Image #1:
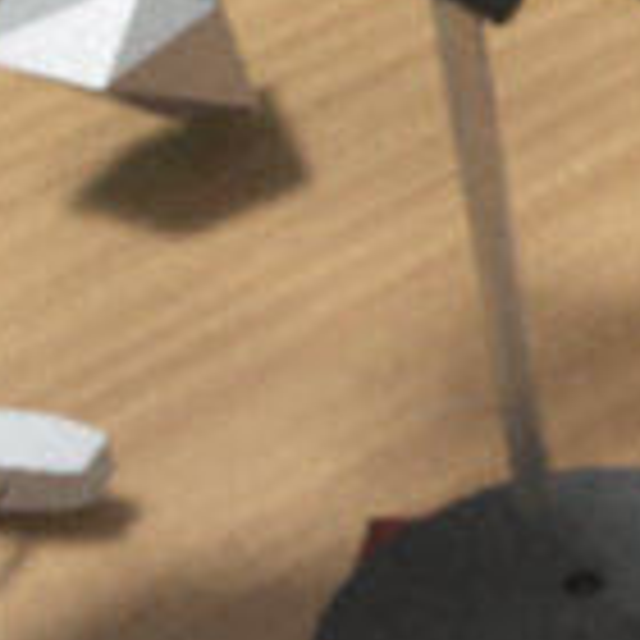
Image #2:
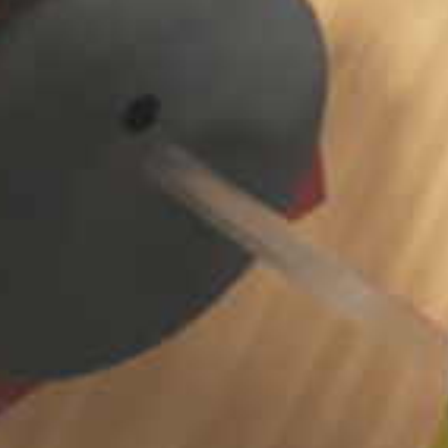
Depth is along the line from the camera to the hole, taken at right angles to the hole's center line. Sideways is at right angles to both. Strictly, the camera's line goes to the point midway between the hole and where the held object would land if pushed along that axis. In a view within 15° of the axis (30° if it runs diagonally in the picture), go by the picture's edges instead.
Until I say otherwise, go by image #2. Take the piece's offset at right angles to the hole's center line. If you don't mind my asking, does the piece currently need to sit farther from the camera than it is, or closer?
farther
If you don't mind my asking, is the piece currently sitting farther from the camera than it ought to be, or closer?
closer
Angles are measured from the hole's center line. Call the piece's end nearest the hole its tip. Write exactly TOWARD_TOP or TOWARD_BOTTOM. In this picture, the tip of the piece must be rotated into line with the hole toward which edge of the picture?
TOWARD_TOP
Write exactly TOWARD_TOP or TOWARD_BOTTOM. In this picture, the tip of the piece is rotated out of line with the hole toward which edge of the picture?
TOWARD_BOTTOM
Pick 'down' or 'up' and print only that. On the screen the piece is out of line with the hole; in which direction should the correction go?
up
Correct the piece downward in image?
No
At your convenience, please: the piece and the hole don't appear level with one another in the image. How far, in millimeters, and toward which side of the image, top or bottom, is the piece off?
Toward the bottom, 2.0 mm
